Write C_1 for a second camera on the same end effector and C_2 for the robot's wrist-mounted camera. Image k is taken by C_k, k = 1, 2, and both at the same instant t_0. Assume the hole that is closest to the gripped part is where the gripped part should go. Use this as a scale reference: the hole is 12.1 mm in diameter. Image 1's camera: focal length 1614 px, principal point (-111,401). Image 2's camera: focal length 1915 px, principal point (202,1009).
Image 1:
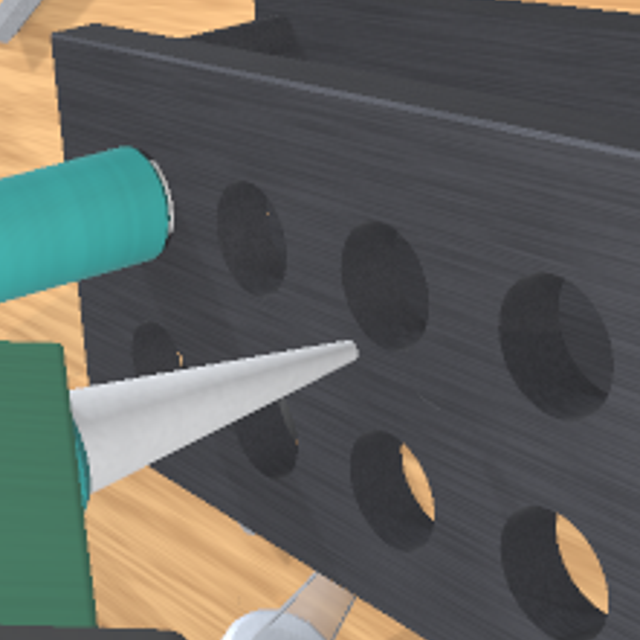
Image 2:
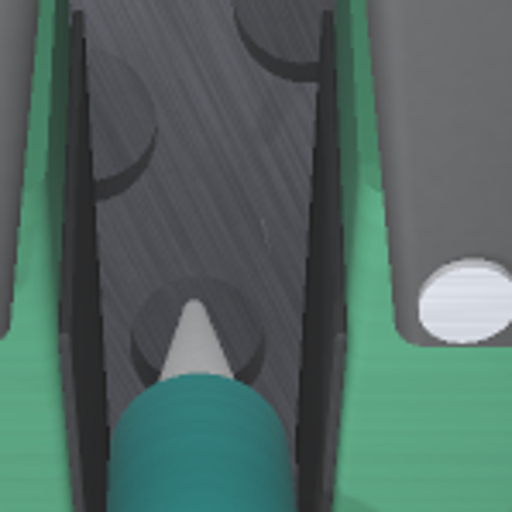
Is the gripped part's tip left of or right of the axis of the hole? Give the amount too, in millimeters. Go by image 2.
left, 0.4 mm
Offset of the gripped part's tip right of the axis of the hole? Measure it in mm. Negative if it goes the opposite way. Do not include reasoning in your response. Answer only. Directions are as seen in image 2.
-0.4
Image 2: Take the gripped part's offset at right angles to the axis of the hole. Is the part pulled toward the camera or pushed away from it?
pulled
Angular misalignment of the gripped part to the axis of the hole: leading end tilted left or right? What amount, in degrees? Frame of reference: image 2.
left, 1°
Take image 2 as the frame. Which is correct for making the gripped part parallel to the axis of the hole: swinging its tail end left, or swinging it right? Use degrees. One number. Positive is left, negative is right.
1
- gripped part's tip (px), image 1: (351,350)
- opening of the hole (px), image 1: (383,286)
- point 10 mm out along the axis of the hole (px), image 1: (291,315)
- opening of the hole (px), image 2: (198,345)
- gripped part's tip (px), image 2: (194,311)
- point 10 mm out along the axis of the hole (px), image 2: (197,389)
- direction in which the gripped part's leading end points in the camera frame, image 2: [-0.02, -0.64, 0.77]
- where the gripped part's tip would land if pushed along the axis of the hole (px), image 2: (194,278)
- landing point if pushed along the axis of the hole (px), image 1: (424,326)
